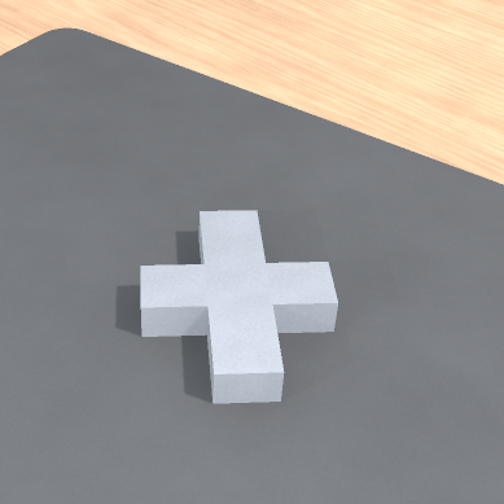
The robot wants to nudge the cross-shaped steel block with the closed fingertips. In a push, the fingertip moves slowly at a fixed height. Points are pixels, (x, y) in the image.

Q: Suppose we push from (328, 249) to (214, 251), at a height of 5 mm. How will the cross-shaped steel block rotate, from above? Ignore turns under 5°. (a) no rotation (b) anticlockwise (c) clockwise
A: b
